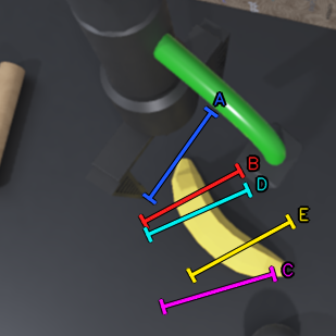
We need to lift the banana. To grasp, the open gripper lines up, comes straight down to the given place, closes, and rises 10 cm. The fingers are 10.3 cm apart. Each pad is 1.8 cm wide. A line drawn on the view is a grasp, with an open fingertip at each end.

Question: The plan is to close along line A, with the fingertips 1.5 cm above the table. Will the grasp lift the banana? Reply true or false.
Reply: false
